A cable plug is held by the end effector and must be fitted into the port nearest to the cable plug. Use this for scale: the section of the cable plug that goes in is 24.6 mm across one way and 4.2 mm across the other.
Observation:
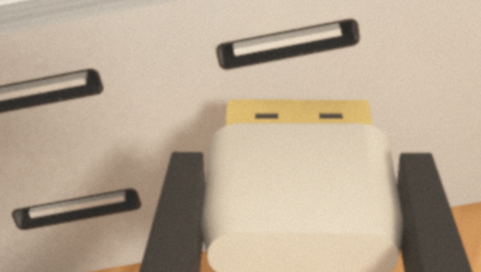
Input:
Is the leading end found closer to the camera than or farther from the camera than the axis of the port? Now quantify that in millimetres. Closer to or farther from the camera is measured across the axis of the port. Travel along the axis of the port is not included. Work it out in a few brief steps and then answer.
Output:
Leading end at [297, 108], port at [287, 44]
Gap along the axis ≈ 12.4 mm
Pushed straight in, it lands at [290, 71]
Its miss has a component of 27.2 px farther from the camera
Scale that way ≈ 4.64 px/mm
Offset = 27.2 / 4.64 = 5.9 mm
Answer: farther, 5.9 mm
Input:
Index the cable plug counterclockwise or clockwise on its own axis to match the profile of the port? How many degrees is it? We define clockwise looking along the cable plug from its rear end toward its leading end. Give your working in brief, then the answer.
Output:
Across its leading end, its midline runs from [227, 108] to [368, 108]
Matched to the port, that would run from [228, 118] to [368, 99]
So it's rolled about 9° clockwise
Answer: counterclockwise, 9 degrees
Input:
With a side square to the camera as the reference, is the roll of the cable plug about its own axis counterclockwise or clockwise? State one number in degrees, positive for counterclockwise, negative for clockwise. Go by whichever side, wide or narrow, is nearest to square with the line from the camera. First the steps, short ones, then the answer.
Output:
Across its leading end, its midline runs from [227, 108] to [368, 108]
Square to the camera, that would run from [227, 111] to [369, 106]
So it's rolled about 2° clockwise
Answer: -2
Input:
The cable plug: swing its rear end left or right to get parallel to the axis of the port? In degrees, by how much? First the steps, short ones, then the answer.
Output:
Leading end at [297, 108]
30 mm back along its center line: [301, 223]
If it were straight, that would be at [320, 222]
The difference has a component of 19.3 px left
At about 6.82 px/mm, that's 19.3 / 6.82 = 2.8 mm
Its rear end leans asin(2.8 / 30) = 5° that way, so its leading end points right
Answer: right, 5 degrees
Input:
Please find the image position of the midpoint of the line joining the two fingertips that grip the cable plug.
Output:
[300, 183]
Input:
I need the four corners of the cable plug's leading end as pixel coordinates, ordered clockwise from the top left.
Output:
[227, 98], [369, 98], [368, 118], [227, 118]
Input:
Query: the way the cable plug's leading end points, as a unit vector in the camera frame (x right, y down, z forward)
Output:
[0.04, -0.56, 0.83]
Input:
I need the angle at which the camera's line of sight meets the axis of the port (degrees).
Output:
30 degrees
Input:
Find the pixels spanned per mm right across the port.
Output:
5.5
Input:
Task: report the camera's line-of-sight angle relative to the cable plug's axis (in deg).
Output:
34 degrees
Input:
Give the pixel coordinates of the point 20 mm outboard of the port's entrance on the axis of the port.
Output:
[300, 105]
